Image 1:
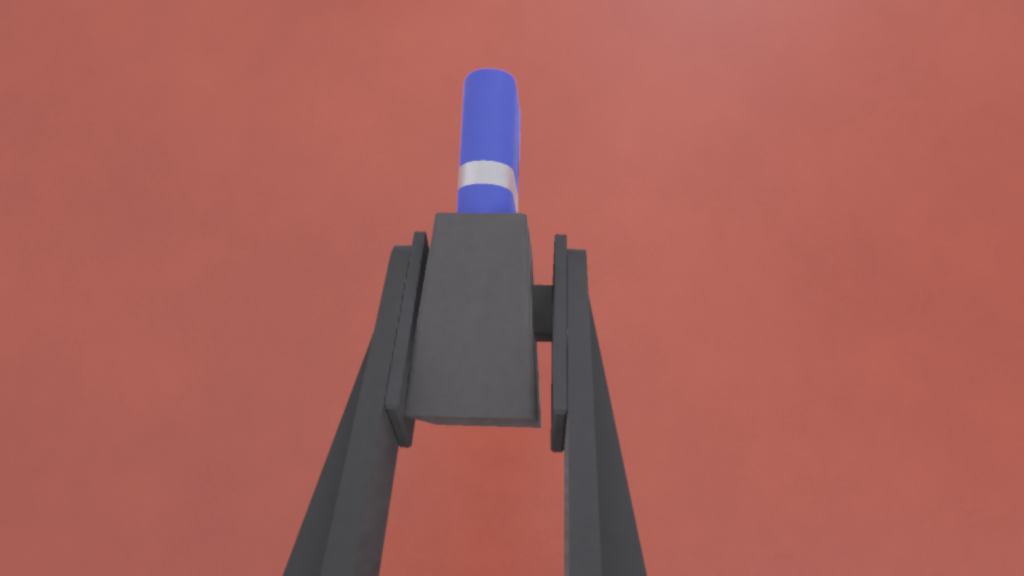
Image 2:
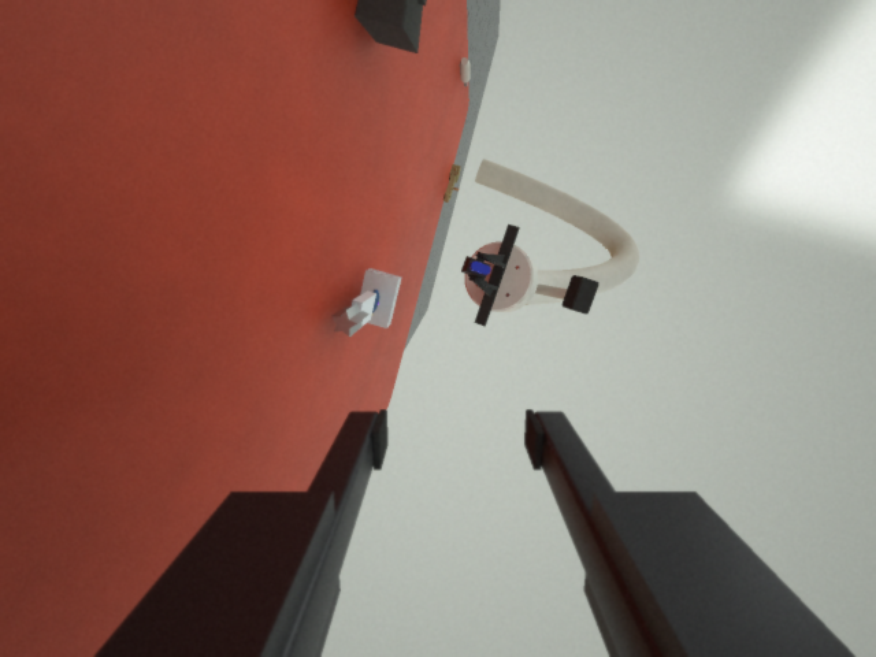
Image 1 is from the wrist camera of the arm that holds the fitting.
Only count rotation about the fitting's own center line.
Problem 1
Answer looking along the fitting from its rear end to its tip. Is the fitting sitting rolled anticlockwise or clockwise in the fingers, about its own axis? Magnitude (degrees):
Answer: anticlockwise, 2.1°
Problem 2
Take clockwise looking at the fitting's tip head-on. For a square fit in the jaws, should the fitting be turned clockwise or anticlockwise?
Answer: anticlockwise
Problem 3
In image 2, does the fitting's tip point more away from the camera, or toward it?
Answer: toward
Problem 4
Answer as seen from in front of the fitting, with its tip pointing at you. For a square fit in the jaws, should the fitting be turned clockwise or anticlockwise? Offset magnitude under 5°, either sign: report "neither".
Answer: neither
